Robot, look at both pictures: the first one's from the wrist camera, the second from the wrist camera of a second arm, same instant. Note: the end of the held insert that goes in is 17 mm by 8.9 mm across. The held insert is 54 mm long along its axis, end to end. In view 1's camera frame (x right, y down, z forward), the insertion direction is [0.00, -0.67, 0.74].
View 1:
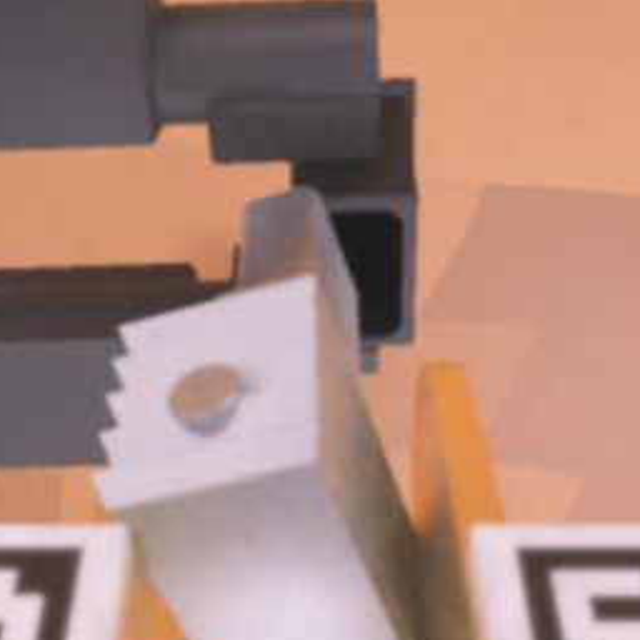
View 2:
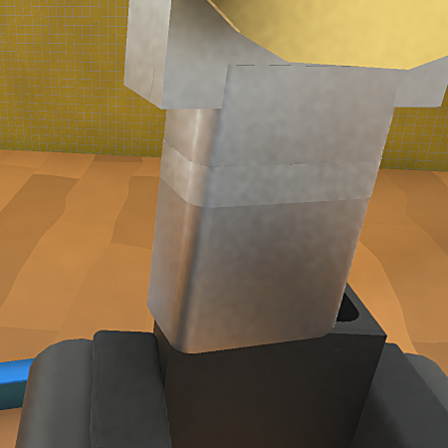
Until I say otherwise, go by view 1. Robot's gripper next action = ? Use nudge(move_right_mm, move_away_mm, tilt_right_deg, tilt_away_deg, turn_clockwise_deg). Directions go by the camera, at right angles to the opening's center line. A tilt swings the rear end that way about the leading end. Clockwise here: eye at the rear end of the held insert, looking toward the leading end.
nudge(6.6, 4.3, 0, 0, 16)
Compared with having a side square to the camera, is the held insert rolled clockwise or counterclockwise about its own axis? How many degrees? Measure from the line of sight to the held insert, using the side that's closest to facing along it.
counterclockwise, 18°
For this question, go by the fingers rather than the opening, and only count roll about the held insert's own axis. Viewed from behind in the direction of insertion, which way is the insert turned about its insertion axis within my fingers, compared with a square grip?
Anticlockwise
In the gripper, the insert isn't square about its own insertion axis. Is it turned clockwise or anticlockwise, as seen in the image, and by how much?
anticlockwise, 18°
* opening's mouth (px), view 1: (358, 277)
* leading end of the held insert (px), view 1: (300, 251)
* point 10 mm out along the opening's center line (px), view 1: (362, 332)
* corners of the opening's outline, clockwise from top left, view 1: (311, 212), (404, 208), (401, 338), (317, 340)
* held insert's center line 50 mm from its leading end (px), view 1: (300, 609)
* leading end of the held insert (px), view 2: (238, 320)
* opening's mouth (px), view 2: (264, 293)
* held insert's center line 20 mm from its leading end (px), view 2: (277, 114)
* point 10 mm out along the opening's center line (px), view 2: (282, 207)
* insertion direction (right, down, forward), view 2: [-0.06, 0.89, 0.46]
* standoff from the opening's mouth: 1 mm
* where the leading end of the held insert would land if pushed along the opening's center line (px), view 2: (237, 325)
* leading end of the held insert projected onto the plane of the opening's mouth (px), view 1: (300, 249)
